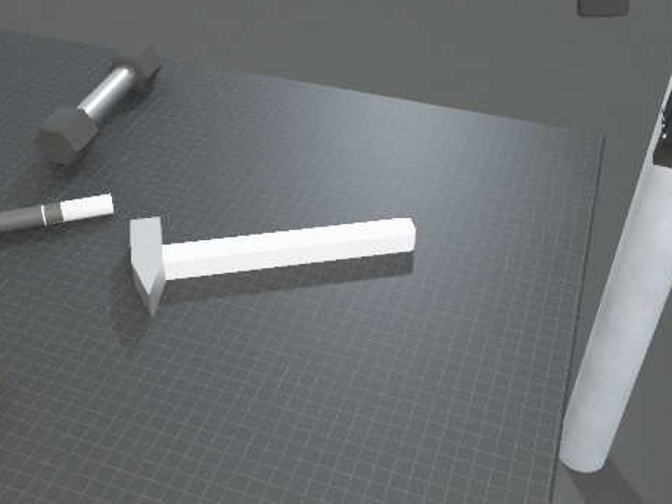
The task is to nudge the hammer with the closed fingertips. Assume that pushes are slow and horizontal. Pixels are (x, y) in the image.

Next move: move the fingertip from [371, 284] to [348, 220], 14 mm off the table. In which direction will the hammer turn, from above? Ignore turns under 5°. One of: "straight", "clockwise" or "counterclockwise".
counterclockwise
